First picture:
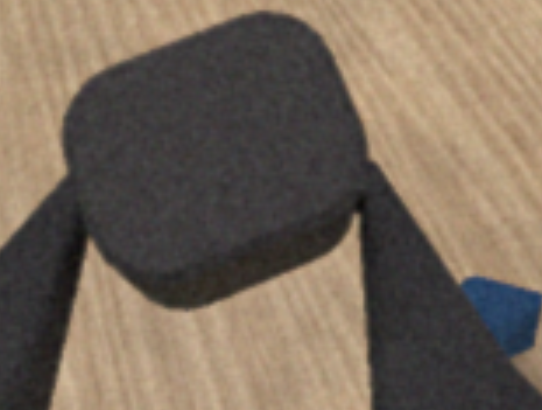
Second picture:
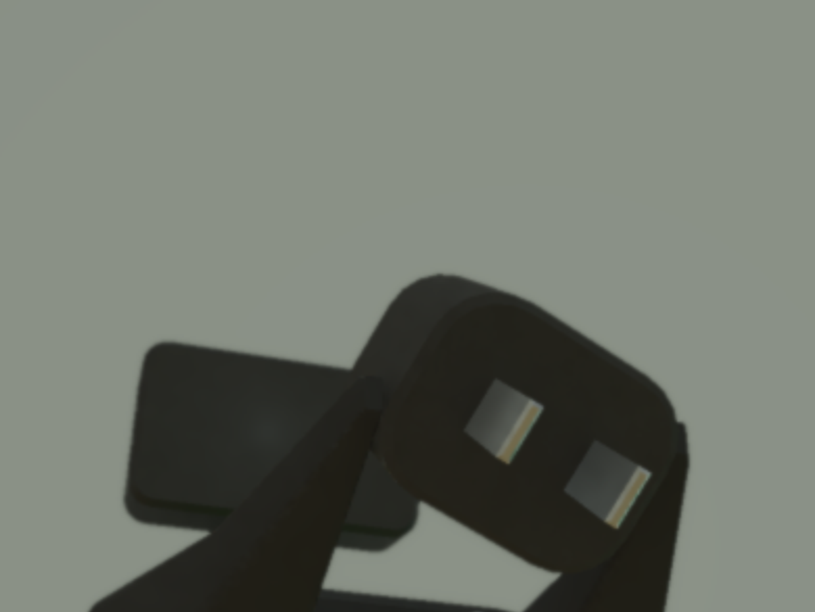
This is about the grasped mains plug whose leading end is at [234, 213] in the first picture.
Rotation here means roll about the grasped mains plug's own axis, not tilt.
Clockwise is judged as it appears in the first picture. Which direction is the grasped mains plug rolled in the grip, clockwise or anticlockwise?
Anticlockwise
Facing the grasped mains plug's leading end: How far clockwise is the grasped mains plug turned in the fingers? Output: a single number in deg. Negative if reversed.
+22
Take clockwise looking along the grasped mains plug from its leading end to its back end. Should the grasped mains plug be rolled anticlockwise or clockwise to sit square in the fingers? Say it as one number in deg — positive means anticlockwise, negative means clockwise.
+22
